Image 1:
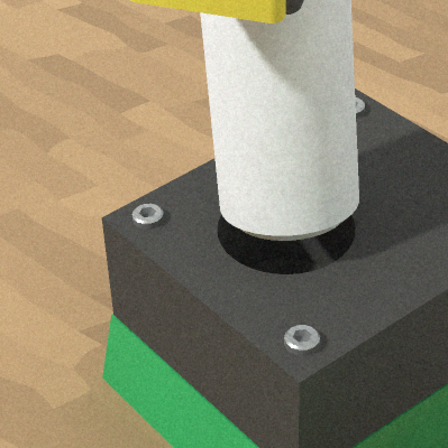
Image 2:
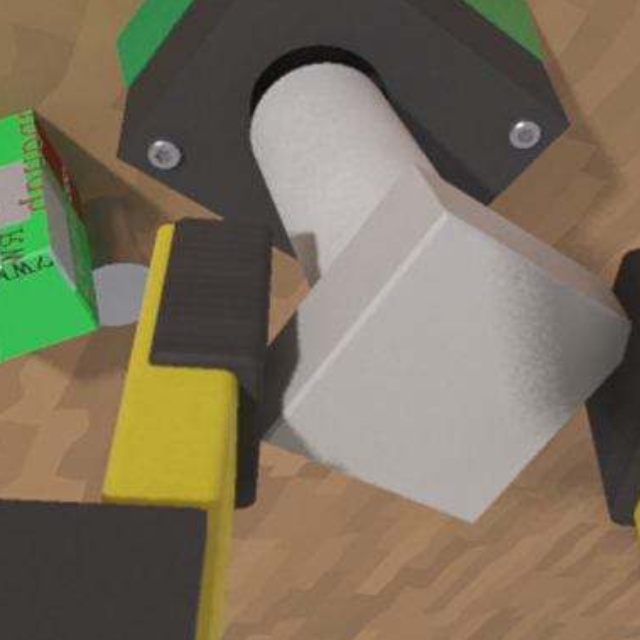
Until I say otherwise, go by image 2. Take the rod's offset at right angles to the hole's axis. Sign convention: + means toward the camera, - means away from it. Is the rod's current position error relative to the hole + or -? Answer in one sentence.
The error is -.
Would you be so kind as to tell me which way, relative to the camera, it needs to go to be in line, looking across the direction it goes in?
Toward the camera
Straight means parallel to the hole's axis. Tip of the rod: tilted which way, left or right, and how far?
10.8° to the left
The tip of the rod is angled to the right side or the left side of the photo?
It is angled to the left side.
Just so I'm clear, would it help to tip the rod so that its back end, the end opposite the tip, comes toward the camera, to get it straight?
No
